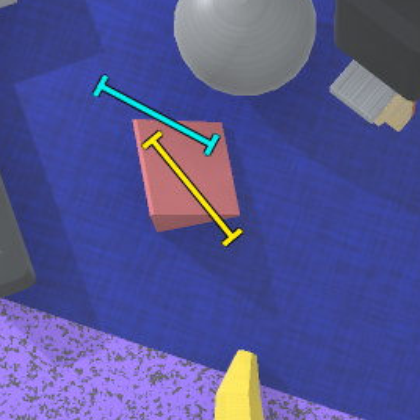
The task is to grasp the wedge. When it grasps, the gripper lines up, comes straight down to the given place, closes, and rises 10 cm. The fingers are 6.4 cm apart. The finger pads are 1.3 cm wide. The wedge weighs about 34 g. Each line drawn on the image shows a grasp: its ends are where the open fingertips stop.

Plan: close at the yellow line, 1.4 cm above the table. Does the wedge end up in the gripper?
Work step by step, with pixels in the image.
Open fingertips: (152, 139) and (232, 237)
Way in: a finger hits the wedge at (136, 134).
Answer: No.
